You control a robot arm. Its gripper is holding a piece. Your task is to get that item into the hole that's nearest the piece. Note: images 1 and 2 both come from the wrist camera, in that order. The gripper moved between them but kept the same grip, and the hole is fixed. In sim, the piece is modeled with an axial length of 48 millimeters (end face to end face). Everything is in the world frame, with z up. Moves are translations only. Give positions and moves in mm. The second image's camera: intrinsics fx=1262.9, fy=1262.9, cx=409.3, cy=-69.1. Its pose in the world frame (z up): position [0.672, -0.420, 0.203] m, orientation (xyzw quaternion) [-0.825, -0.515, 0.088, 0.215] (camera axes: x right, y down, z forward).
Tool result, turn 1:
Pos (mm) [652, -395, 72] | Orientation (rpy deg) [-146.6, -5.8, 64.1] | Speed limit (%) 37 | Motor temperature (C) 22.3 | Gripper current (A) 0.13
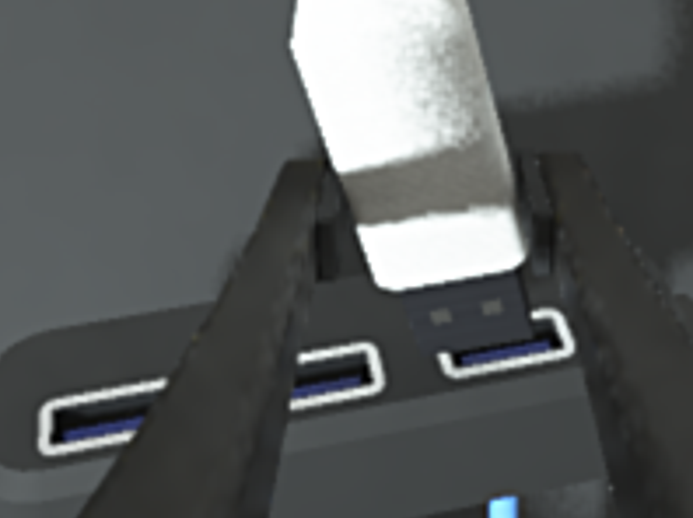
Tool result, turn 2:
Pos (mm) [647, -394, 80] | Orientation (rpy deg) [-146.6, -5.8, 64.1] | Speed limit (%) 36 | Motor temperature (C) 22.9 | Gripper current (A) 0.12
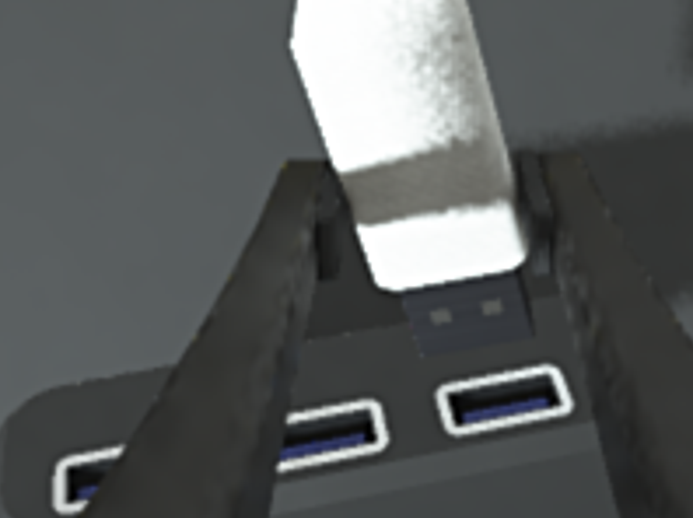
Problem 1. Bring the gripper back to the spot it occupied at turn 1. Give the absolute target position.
[652, -395, 72]
